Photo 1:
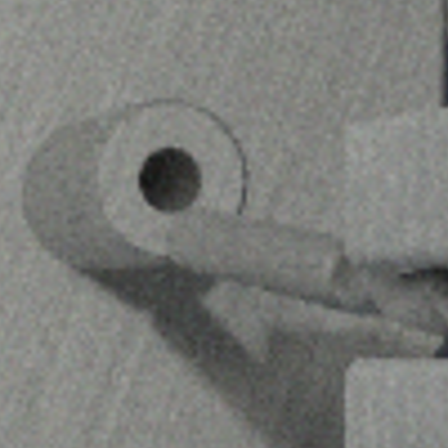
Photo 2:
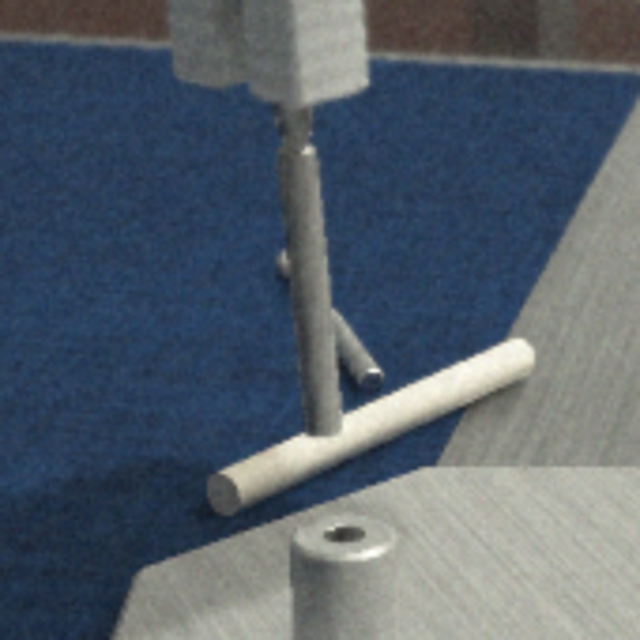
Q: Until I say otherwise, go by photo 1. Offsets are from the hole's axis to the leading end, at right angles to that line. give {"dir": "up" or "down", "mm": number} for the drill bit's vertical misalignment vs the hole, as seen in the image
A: {"dir": "down", "mm": 3.2}
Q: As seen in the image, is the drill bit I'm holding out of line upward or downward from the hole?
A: downward
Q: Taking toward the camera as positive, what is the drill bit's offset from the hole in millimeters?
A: 1.5 mm
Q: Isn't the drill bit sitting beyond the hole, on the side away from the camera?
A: No
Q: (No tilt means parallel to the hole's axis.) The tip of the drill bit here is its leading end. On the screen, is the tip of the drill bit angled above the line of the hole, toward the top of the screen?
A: Yes
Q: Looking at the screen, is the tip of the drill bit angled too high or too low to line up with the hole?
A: Too high
